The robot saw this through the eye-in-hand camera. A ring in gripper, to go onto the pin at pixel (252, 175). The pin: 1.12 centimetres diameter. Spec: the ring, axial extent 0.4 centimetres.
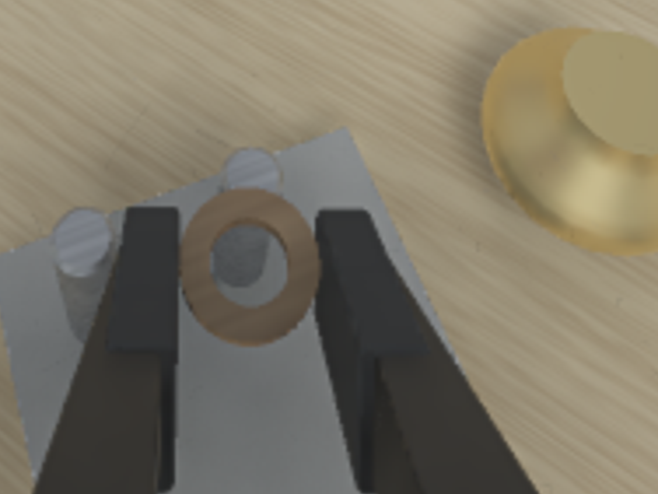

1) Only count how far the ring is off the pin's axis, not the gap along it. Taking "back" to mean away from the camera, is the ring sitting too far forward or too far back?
too far forward

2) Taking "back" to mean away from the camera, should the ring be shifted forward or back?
back
